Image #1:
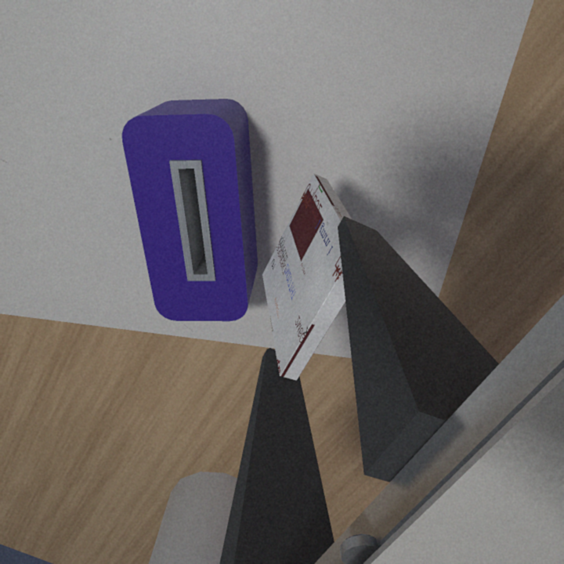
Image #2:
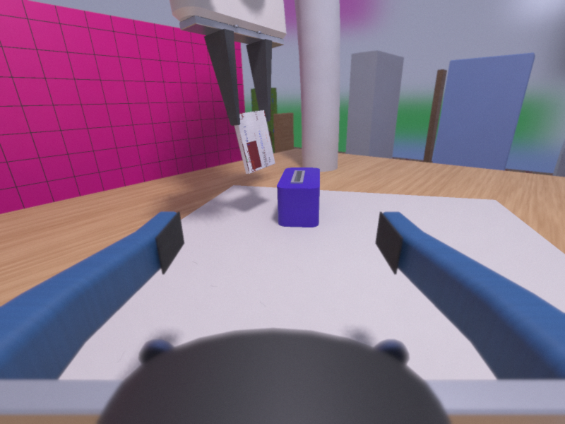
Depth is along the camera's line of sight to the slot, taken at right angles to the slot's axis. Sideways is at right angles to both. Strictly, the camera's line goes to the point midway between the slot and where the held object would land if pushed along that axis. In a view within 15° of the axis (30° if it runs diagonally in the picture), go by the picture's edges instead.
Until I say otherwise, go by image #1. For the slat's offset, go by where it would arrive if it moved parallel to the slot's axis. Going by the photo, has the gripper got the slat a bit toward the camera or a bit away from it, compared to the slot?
A bit toward the camera, 17.7 mm.

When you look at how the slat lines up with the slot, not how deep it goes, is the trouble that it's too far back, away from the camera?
No

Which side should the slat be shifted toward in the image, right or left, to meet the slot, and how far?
Left, 38.4 mm

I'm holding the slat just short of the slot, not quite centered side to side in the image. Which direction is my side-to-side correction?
Leftward.

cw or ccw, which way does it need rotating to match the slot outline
ccw

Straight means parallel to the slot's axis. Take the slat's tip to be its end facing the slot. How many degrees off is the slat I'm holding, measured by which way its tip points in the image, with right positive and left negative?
-11°
